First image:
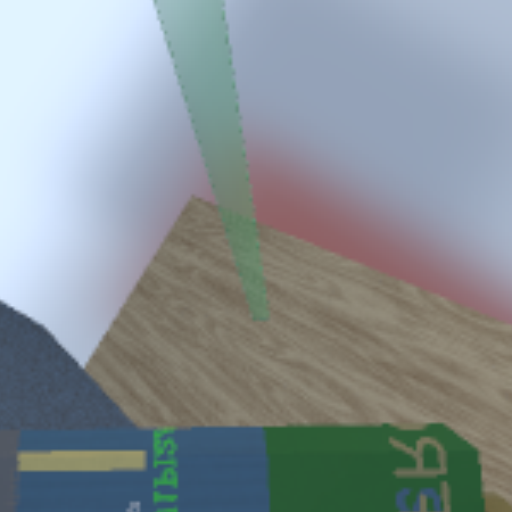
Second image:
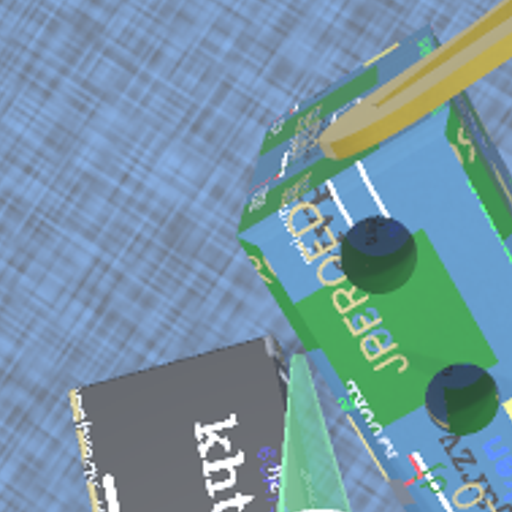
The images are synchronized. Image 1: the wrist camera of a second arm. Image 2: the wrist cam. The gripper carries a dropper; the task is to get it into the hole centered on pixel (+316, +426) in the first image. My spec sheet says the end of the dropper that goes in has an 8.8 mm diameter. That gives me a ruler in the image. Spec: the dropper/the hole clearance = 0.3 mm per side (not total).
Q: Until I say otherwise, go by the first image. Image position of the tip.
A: x=261, y=319
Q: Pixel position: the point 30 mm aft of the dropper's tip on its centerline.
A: x=203, y=65
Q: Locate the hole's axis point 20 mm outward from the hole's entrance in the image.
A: x=303, y=217
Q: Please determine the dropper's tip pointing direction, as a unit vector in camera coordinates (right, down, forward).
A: [0.19, 0.94, -0.29]
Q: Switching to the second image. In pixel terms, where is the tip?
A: x=298, y=360
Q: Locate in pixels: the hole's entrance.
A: x=378, y=255
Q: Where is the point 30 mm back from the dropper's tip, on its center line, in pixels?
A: x=311, y=490
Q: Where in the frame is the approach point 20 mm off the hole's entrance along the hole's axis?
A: x=379, y=299
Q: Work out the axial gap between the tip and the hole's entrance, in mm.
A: 11.4 mm
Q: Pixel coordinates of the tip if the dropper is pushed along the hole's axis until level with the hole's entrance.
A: x=301, y=333
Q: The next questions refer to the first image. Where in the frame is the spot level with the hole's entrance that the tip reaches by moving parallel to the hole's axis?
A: x=267, y=428
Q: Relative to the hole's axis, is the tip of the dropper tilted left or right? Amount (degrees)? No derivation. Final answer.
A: Right, 10°
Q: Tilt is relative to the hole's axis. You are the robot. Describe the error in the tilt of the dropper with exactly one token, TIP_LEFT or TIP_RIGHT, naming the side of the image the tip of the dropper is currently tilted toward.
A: TIP_RIGHT
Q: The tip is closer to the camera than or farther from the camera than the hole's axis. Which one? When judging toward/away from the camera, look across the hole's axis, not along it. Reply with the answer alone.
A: Farther
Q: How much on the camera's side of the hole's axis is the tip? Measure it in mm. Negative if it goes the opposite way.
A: -12.5
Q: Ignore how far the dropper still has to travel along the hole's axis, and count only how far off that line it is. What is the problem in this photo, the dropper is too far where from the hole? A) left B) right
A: A
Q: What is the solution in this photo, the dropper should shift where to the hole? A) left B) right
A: B
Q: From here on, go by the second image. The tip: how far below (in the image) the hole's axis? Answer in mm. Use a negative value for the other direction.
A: 9.5
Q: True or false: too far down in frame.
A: True
